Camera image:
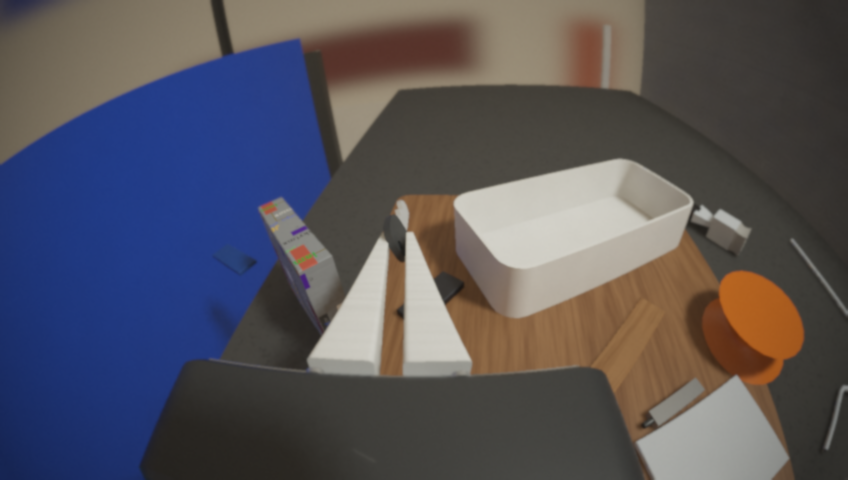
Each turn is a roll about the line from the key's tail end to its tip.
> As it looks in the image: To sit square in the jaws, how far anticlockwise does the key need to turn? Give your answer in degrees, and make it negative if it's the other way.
-27.8

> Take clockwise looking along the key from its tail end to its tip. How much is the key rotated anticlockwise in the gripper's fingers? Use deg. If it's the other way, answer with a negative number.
27.8

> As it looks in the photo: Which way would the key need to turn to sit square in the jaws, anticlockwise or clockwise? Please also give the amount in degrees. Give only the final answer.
clockwise, 27.8°
